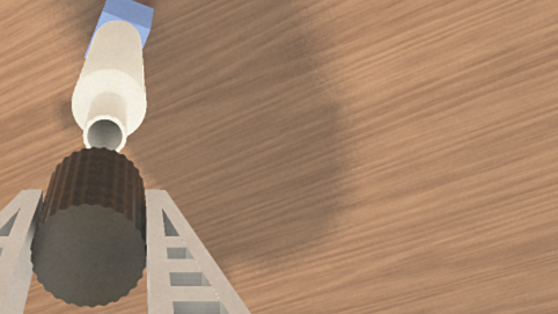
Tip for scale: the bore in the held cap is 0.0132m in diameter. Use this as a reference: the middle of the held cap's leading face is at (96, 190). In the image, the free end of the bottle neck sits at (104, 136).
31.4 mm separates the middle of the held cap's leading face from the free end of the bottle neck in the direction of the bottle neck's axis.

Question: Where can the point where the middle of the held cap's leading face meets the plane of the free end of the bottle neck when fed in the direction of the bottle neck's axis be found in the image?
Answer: (104, 130)

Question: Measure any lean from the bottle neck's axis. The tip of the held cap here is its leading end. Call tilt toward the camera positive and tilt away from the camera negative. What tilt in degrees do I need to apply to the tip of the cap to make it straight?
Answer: -3.1°

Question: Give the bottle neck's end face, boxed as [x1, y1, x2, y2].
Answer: [82, 115, 126, 156]

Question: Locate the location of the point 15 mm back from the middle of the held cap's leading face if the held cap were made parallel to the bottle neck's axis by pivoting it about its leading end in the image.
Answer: (90, 234)

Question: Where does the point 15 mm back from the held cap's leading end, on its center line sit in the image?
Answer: (90, 238)

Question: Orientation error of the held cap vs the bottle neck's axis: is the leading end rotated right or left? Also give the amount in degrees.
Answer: left, 0.5°

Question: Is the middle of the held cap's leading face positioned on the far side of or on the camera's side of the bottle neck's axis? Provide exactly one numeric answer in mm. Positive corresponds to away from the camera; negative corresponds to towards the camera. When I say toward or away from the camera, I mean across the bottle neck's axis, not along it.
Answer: -1.4

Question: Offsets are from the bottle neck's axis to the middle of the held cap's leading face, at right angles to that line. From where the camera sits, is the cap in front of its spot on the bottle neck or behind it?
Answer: in front

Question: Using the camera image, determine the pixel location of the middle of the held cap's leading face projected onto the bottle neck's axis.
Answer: (96, 197)
